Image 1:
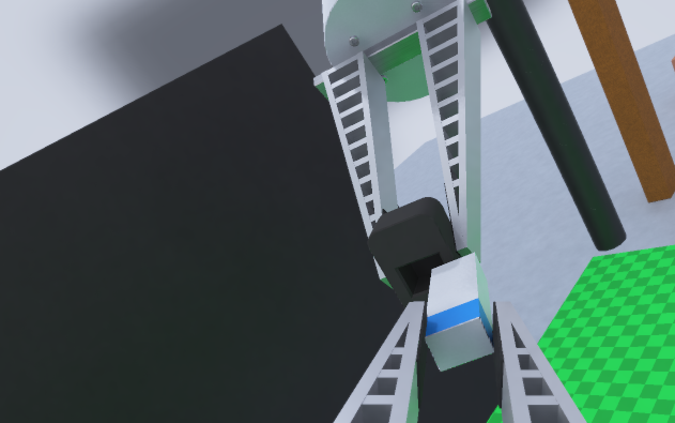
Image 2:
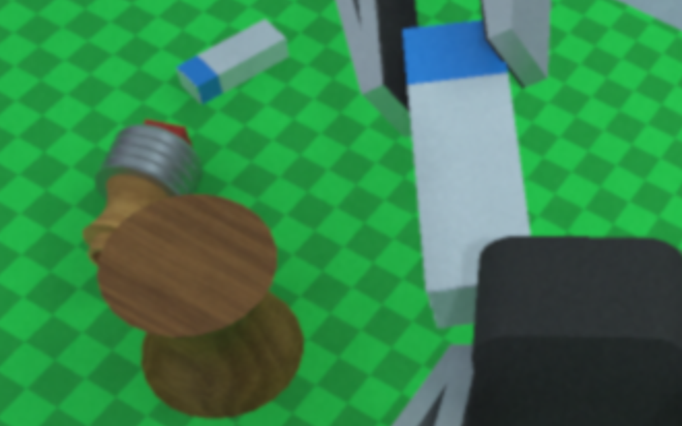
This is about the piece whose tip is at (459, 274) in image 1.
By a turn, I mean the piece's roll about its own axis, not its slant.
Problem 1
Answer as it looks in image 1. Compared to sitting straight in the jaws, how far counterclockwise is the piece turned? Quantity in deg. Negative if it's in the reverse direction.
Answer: 23

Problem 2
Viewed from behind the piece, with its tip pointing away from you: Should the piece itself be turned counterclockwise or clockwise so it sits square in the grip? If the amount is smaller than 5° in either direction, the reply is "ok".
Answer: Clockwise
